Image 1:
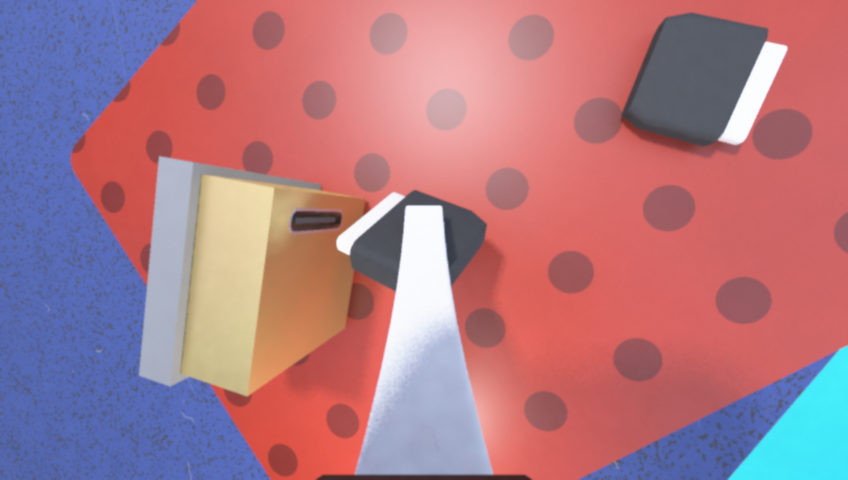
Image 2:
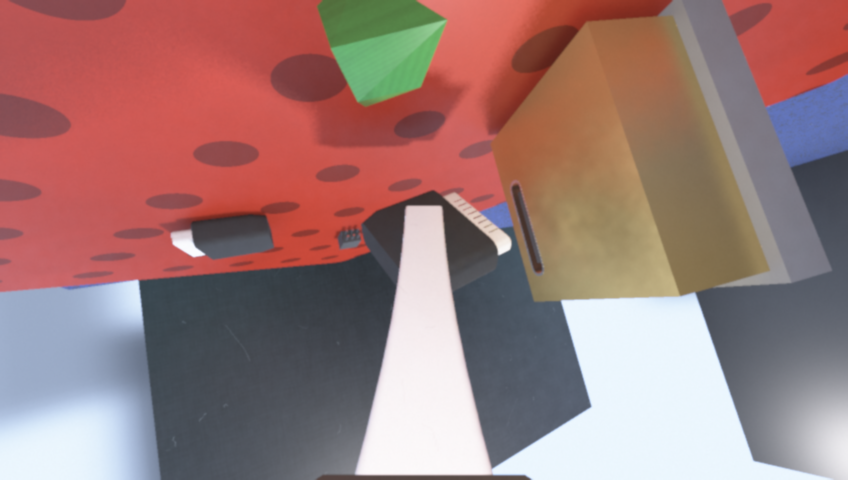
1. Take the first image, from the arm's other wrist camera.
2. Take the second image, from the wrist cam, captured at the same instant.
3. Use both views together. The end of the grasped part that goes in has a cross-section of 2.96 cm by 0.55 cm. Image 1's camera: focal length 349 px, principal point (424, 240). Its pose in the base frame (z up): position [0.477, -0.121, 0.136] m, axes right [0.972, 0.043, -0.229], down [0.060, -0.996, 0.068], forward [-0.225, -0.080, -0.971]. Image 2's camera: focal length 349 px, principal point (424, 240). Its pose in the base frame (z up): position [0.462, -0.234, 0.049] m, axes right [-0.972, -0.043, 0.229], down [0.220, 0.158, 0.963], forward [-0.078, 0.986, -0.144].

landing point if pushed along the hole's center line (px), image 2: (517, 211)
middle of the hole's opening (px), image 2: (526, 227)
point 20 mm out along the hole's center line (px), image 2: (468, 239)
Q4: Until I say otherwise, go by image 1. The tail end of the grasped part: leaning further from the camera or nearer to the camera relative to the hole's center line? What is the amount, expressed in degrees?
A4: nearer, 12°
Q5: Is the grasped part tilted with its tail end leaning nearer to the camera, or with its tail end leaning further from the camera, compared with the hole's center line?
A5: nearer
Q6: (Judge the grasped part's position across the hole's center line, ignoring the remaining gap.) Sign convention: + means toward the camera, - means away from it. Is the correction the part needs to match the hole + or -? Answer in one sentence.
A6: The correction is +.
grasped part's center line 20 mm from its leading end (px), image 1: (420, 241)
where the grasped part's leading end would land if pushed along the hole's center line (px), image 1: (330, 211)
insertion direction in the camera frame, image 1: [-0.96, -0.20, 0.21]
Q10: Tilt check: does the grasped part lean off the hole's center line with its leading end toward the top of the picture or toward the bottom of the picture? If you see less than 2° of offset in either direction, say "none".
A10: up
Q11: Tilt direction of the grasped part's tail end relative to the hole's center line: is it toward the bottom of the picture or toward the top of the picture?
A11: down
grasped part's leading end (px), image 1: (368, 219)
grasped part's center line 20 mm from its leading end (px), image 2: (427, 241)
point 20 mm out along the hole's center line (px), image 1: (378, 232)
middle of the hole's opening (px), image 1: (319, 220)
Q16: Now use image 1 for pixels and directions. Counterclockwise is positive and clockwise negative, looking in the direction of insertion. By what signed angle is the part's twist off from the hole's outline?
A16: +38°
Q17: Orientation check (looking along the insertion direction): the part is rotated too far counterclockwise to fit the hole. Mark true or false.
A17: True
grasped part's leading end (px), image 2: (479, 219)
